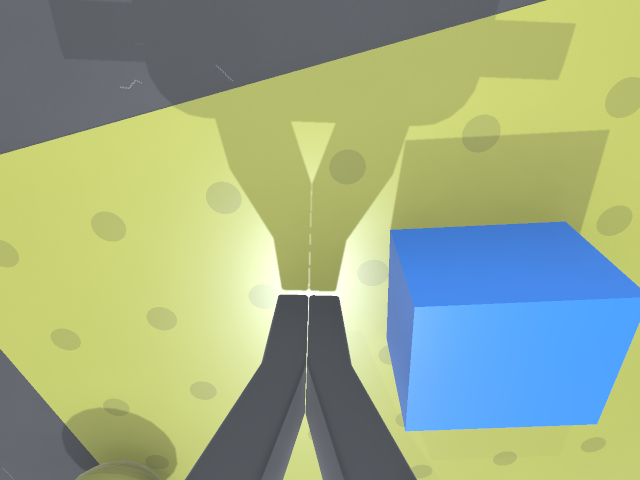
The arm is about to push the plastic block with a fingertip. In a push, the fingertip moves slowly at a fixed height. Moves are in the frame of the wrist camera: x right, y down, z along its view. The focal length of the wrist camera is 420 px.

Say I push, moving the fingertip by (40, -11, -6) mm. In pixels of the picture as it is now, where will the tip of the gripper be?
(438, 289)

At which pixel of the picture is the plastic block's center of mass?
(488, 322)

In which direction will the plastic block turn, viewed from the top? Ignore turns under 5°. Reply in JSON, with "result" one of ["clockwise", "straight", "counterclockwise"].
{"result": "clockwise"}

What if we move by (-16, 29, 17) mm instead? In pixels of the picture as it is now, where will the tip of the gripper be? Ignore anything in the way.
(264, 392)
